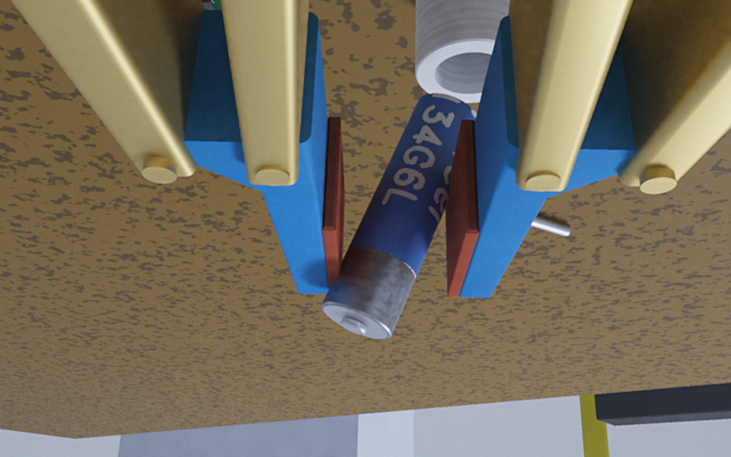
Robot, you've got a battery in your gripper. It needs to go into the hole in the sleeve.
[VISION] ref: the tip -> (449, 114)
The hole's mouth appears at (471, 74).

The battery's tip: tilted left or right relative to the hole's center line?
right
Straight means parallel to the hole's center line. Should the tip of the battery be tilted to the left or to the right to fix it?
The tip should be tilted to the left.
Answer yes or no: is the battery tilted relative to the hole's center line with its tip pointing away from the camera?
yes
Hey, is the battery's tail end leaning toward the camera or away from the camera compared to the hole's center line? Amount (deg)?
toward, 5.1°
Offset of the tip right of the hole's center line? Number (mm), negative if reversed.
-4.9
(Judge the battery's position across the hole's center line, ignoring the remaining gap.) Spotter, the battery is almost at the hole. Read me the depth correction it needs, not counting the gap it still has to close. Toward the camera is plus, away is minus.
-3.0 mm
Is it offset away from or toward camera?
Toward
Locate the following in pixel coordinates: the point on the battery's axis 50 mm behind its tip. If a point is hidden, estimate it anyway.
(355, 322)
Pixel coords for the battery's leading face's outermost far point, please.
(448, 132)
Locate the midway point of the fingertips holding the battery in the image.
(394, 245)
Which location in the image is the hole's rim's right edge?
(508, 72)
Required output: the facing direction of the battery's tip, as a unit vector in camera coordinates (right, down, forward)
[0.39, -0.84, 0.38]
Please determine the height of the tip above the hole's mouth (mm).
11.8 mm
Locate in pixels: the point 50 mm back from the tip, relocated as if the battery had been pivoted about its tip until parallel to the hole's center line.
(452, 346)
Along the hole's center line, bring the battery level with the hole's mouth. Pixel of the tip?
(448, 67)
